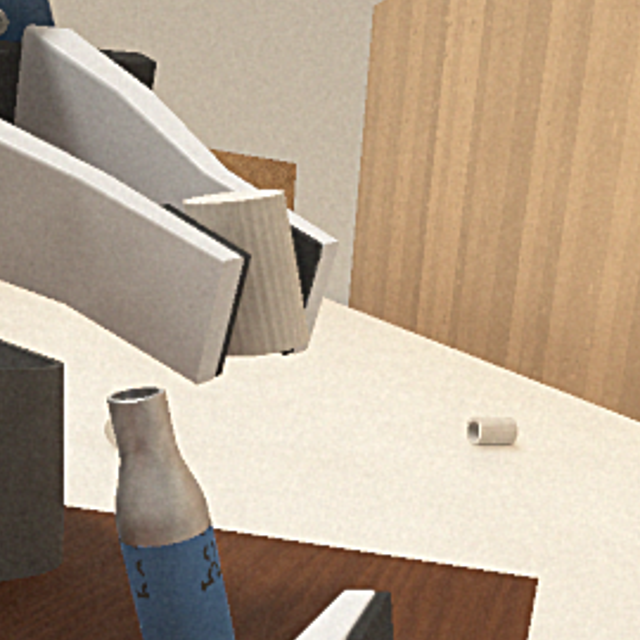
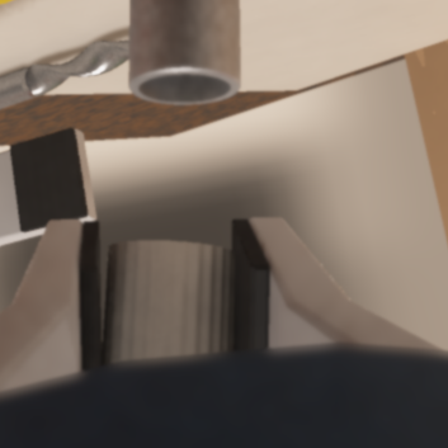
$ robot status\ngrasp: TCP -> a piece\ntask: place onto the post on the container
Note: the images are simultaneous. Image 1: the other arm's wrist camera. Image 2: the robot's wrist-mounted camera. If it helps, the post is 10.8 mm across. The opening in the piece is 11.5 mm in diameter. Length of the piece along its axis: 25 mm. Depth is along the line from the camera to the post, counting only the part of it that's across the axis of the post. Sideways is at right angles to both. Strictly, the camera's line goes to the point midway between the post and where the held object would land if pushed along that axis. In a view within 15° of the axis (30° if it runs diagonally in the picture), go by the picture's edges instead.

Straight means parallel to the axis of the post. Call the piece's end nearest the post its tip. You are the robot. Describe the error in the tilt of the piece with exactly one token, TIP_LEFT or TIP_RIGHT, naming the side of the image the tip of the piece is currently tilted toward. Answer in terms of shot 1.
TIP_RIGHT

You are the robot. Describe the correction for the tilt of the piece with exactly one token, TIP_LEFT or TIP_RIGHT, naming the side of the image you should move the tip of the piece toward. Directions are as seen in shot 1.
TIP_LEFT

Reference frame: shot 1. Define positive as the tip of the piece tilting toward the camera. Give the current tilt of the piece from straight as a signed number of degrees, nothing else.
-2

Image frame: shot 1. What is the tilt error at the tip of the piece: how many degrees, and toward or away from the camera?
2° away from the camera

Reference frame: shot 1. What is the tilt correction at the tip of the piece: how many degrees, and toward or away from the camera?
2° toward the camera

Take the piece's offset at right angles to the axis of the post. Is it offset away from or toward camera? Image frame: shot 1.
Toward

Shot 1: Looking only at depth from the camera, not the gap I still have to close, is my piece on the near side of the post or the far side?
It's on the near side.

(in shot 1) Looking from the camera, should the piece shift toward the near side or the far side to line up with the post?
Far side

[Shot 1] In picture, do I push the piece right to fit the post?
No

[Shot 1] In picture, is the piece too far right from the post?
Yes

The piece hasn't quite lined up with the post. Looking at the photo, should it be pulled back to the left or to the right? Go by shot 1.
It should be pulled back to the left.
